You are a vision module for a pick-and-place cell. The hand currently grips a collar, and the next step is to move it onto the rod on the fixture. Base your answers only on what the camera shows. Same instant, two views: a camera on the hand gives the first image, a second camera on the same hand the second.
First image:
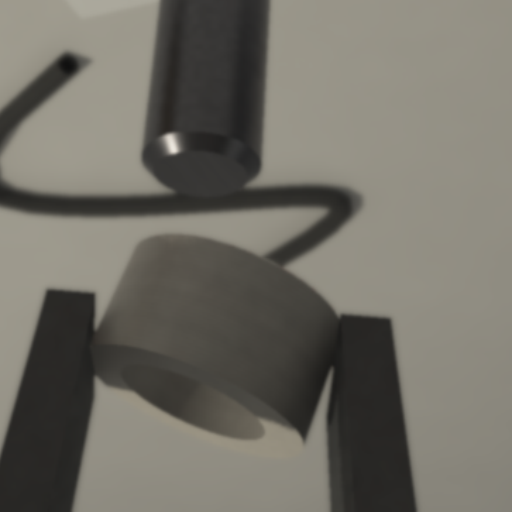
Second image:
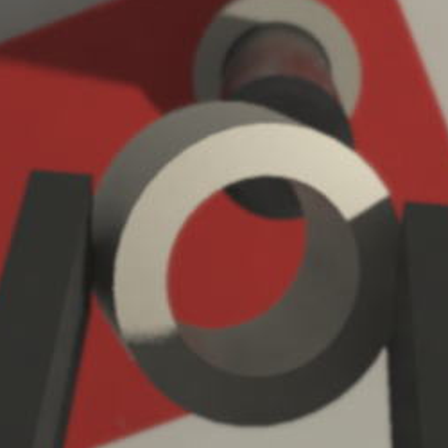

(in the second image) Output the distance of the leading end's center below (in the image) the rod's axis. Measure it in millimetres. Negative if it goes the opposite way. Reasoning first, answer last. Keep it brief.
Leading end at (219, 237), rod at (281, 150)
Gap along the axis ≈ 13.6 mm
Pushed straight on, it lands at (225, 199)
Its miss has a component of 50.0 px toward the bottom of the picture
Scale that way ≈ 12.54 px/mm
Offset = 50.0 / 12.54 = 4.0 mm
So: +4.0
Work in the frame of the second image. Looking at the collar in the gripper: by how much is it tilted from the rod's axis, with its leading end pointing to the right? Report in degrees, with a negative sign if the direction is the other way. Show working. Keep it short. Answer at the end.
Leading end at (219, 237)
10 mm back along its center line: (261, 274)
If it were straight, that would be at (214, 273)
The difference has a component of 47.6 px to the right
At about 15.81 px/mm, that's 47.6 / 15.81 = 3.0 mm
Its tail end leans asin(3.0 / 10) = 17° that way, so its leading end points to the left
So: -17
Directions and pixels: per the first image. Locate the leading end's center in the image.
(237, 292)
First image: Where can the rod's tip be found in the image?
(200, 174)
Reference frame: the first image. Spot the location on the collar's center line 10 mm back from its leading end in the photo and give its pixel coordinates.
(193, 398)
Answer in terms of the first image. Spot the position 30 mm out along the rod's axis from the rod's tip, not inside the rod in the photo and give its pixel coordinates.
(172, 494)
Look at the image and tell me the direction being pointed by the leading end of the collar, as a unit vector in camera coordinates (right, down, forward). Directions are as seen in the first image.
[0.40, -0.79, 0.47]
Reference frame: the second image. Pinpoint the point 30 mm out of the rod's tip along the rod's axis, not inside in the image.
(286, 234)
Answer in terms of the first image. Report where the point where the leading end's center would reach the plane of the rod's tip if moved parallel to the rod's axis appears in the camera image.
(245, 155)
